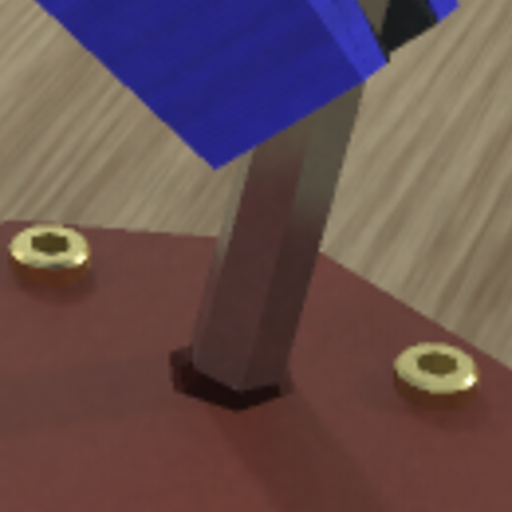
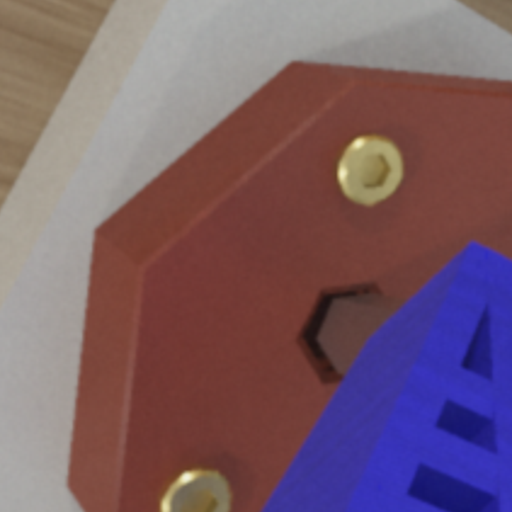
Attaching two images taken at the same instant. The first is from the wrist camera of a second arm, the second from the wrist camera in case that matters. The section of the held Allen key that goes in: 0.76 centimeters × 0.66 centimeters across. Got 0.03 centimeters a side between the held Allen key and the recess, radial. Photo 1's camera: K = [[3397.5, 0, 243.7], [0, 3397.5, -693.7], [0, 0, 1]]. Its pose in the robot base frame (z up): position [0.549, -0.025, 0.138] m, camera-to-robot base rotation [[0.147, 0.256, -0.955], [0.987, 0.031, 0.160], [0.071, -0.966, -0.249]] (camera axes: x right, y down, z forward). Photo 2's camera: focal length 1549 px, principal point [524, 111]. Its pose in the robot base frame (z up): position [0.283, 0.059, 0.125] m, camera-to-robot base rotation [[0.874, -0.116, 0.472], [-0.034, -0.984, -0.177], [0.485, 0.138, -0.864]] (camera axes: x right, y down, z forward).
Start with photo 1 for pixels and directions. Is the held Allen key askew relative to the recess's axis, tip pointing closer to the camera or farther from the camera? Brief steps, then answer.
If it were straight, the held Allen key would be seen about 58° from end-on
It's seen about 55° from end-on
Its tail end leans 58 - 55 = 3° closer to the camera, so its tip points farther from the camera
So: Farther
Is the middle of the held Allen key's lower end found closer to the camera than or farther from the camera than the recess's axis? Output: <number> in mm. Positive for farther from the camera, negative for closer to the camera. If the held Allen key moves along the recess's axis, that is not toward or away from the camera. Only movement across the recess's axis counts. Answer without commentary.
0.0
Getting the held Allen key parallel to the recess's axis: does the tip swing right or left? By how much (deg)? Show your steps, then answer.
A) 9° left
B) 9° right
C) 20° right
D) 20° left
Tip at [235, 364]
20 mm back along its center line: [298, 131]
If it were straight, that would be at [254, 115]
The difference has a component of 45.1 px right
At about 14.02 px/mm, that's 45.1 / 14.02 = 3.2 mm
Its tail end leans asin(3.2 / 20) = 9° that way, so its tip points left
So: B
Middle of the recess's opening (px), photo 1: [231, 372]
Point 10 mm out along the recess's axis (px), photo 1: [240, 249]
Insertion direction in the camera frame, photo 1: [-0.07, 0.97, 0.25]
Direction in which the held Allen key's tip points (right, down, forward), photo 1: [-0.23, 0.92, 0.31]
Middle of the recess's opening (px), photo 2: [349, 332]
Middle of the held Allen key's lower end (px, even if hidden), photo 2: [353, 332]
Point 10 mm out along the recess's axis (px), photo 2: [395, 364]
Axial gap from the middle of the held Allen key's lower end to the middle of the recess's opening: 0.7 mm
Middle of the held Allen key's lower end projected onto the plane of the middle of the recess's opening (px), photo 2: [349, 330]
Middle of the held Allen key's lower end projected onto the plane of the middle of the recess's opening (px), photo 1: [234, 372]
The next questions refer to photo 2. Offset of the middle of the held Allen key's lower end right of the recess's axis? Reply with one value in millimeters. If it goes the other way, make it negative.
0.1
